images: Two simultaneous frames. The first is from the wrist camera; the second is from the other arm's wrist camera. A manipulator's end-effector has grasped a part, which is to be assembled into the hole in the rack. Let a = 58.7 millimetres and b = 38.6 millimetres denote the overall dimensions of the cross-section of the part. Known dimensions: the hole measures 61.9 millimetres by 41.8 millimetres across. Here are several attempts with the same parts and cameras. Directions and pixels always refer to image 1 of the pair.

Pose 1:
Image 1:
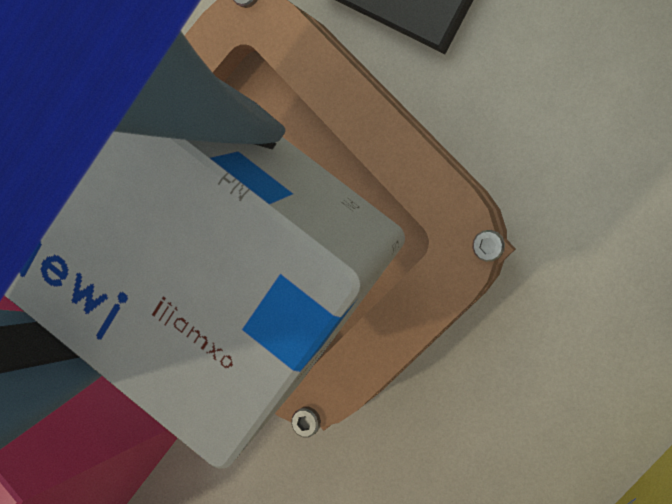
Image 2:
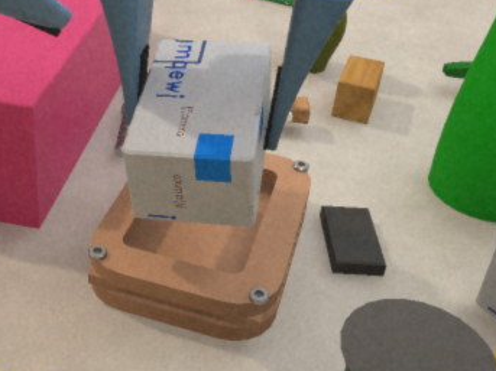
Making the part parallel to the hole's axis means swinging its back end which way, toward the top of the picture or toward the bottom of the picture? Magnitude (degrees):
11 degrees up
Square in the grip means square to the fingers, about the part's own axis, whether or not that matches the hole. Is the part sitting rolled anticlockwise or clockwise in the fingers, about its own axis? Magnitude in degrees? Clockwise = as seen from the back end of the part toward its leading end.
1 degree anticlockwise
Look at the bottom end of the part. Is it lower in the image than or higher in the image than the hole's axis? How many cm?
0.24 cm lower
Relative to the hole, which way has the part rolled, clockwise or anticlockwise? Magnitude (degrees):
7 degrees anticlockwise
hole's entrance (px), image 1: (270, 205)

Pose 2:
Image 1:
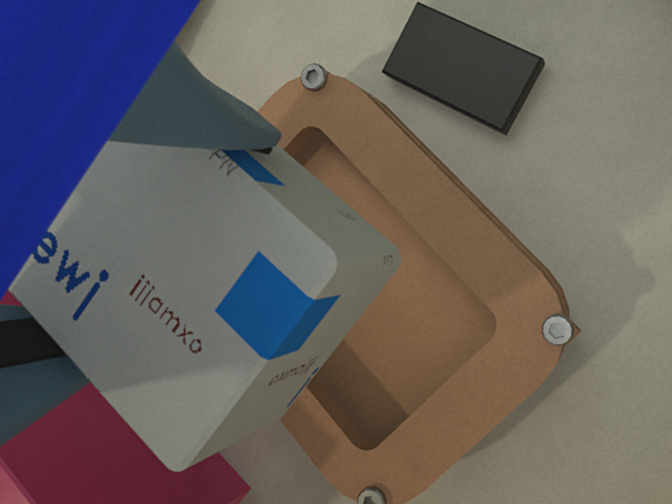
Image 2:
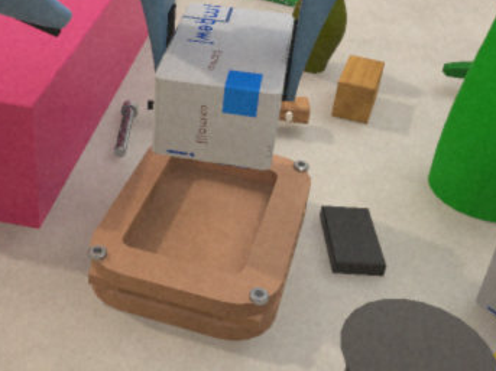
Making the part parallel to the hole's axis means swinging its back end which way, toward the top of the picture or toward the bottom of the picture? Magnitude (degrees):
1 degree up
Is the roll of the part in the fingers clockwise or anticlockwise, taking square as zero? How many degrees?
0 degrees
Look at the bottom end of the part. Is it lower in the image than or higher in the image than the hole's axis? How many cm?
1.04 cm higher
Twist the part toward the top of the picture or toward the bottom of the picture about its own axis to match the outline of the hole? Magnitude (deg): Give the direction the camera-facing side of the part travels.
7 degrees down
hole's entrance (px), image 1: (337, 283)

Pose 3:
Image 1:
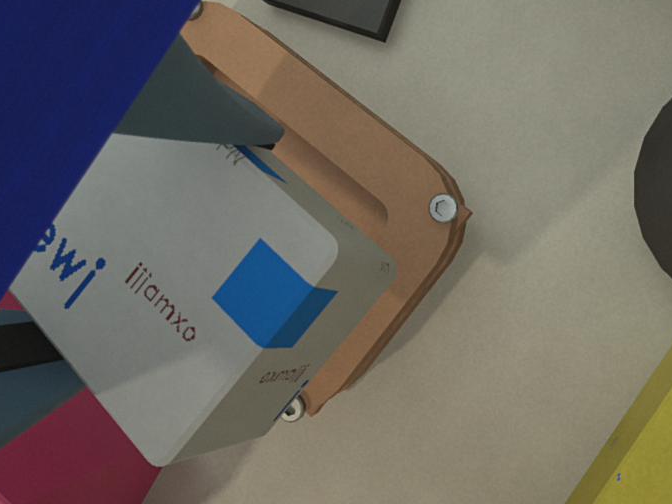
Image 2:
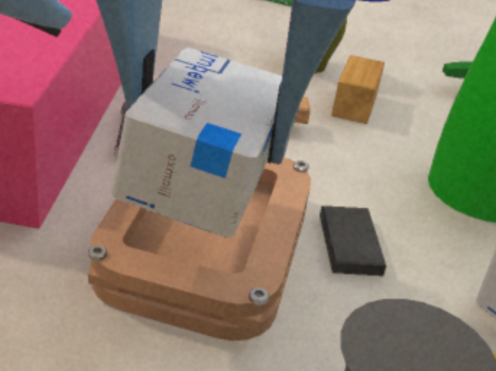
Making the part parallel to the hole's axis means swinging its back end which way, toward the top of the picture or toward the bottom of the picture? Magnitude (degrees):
8 degrees down
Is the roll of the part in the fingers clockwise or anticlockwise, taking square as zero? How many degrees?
0 degrees
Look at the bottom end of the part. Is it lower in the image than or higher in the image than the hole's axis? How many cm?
0.91 cm lower
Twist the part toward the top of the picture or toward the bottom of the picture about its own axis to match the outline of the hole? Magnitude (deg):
1 degree up
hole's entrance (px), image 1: (234, 202)

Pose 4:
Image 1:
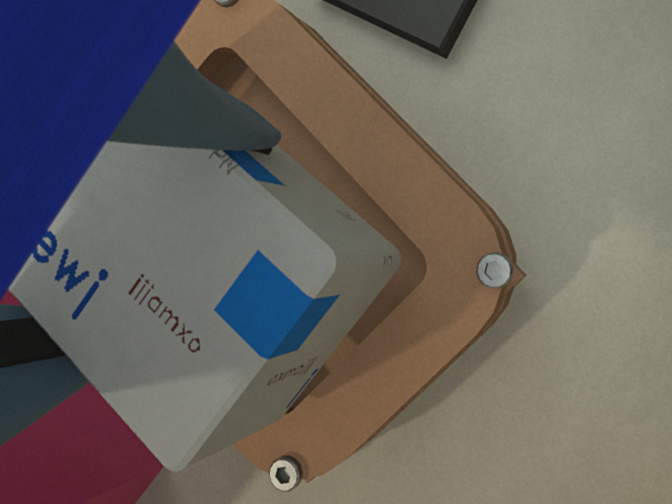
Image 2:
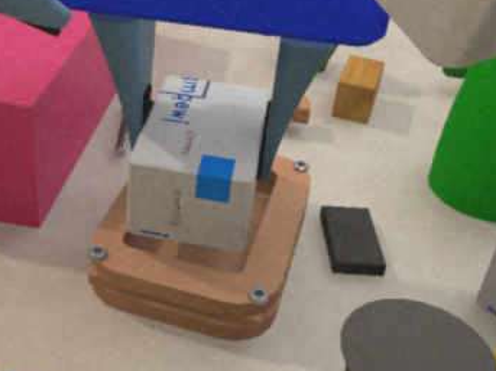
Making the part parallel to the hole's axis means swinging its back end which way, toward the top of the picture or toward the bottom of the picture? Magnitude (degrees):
0 degrees
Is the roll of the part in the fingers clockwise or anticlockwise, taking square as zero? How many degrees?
0 degrees
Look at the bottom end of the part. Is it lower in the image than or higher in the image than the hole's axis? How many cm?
0.23 cm lower
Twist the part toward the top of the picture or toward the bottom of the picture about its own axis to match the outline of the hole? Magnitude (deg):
7 degrees down
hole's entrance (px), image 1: (249, 225)

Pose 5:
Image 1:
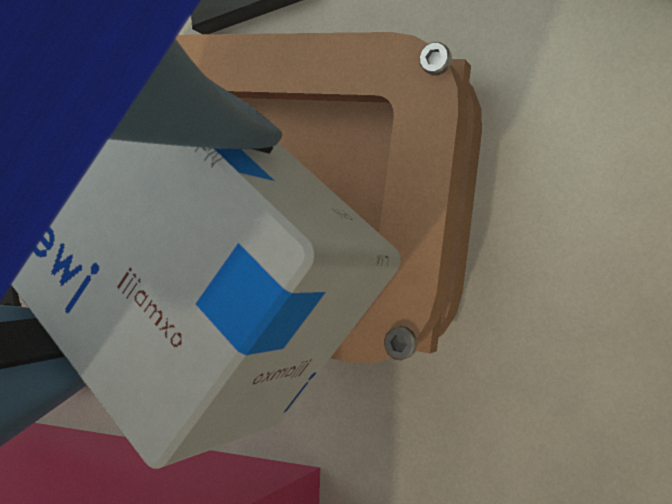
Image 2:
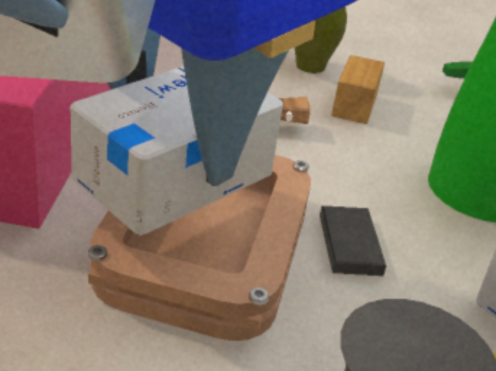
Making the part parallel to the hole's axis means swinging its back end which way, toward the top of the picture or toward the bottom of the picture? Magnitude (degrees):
0 degrees
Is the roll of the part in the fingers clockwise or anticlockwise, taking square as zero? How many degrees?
0 degrees
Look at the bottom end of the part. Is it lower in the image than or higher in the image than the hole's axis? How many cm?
0.97 cm lower
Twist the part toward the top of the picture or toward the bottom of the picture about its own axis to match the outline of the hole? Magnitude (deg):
32 degrees up
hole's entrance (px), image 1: (249, 190)
